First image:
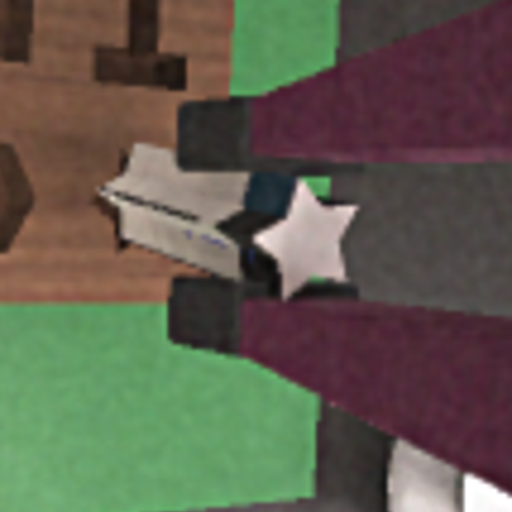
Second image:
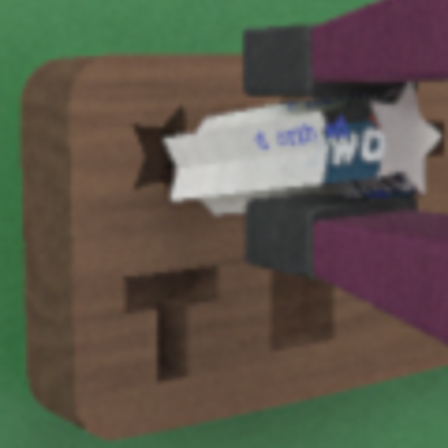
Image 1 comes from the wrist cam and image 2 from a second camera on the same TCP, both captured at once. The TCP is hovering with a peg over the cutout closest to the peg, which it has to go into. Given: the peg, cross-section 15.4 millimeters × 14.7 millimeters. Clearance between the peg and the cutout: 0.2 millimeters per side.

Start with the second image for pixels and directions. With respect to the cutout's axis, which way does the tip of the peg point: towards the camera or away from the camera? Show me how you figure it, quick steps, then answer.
If it were straight, the peg would be seen about 35° from end-on
It's seen about 41° from end-on
Its back end leans 41 - 35 = 6° away from the camera, so its tip points towards the camera
Answer: Towards
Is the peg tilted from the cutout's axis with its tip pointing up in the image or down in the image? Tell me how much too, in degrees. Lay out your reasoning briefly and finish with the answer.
Tip at [199, 167]
30 mm back along its center line: [340, 147]
If it were straight, that would be at [324, 178]
The difference has a component of 33.0 px up in the image
At about 7.27 px/mm, that's 33.0 / 7.27 = 4.5 mm
Its back end leans asin(4.5 / 30) = 9° that way, so its tip points down in the image
Answer: Down, 9°
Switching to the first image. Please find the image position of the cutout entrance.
[135, 203]
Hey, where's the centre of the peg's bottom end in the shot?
[143, 192]
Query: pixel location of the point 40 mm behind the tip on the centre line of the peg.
[299, 238]
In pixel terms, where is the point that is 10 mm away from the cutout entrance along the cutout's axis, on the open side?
[173, 205]
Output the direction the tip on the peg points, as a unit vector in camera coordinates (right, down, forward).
[-0.33, -0.17, 0.93]
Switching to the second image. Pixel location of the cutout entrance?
[170, 155]
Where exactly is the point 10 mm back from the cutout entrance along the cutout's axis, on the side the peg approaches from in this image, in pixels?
[206, 158]
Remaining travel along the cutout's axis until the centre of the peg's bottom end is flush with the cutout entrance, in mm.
5.0 mm
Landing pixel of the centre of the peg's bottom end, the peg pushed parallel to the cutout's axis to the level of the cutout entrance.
[181, 165]
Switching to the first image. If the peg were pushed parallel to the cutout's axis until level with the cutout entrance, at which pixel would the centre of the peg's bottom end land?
[124, 192]
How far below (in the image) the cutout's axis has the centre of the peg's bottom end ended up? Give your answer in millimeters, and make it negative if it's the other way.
-1.9
